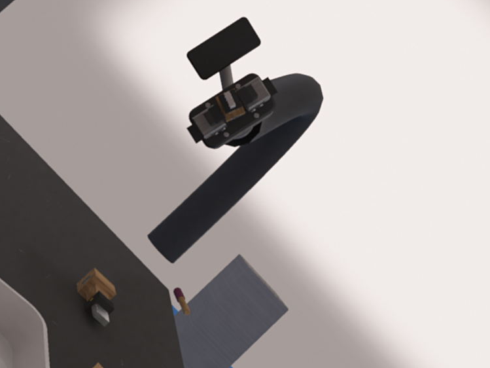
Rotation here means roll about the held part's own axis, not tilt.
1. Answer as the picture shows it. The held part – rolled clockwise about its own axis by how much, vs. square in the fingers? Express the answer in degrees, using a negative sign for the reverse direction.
7
